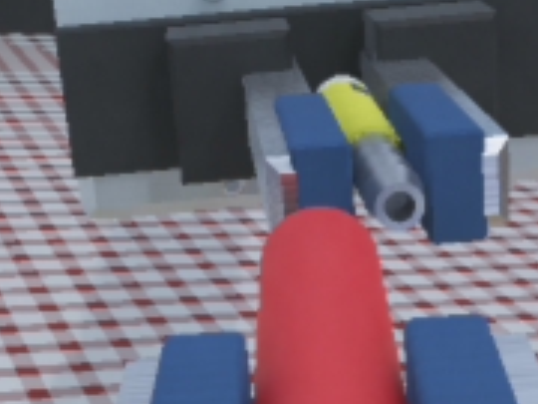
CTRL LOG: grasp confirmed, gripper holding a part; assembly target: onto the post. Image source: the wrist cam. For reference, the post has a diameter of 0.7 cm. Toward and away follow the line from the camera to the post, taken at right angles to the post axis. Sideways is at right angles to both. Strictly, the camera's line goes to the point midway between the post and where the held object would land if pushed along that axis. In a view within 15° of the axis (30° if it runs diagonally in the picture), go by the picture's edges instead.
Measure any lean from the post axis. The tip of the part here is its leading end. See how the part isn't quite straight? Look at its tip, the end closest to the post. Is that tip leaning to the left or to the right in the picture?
Right
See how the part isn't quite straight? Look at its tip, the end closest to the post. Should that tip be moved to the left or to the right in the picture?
Left
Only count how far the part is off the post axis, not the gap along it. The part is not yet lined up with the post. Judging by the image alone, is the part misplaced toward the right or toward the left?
Toward the left
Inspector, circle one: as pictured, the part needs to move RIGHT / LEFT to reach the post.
Right
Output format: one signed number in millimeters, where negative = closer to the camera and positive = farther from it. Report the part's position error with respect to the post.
1.6
